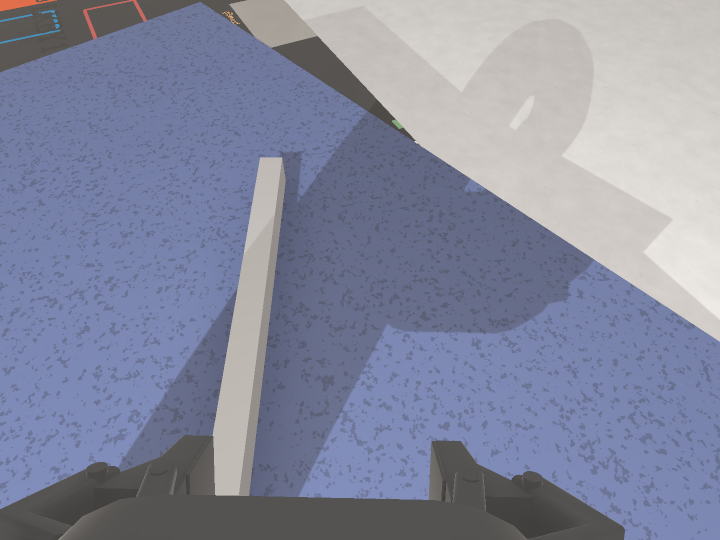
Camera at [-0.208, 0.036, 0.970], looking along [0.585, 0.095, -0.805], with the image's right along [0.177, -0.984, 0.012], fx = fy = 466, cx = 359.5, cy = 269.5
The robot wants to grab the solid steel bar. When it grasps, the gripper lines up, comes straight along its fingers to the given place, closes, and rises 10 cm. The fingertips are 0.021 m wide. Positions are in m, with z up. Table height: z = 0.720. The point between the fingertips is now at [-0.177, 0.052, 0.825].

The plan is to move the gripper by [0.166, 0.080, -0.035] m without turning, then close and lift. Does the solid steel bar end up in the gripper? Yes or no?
No
